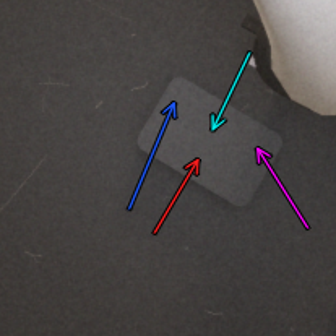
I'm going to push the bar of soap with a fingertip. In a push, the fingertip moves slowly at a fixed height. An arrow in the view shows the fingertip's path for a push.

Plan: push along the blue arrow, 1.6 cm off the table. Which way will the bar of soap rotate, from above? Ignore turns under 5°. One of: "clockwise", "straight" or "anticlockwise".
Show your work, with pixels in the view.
The push goes from (129, 208) to (174, 103).
In the view, it goes mostly up.
The center of mass is at (209, 141).
The push's line passes left of the center of mass.
Pushing up, left of the center of mass, turns it clockwise.
Answer: clockwise
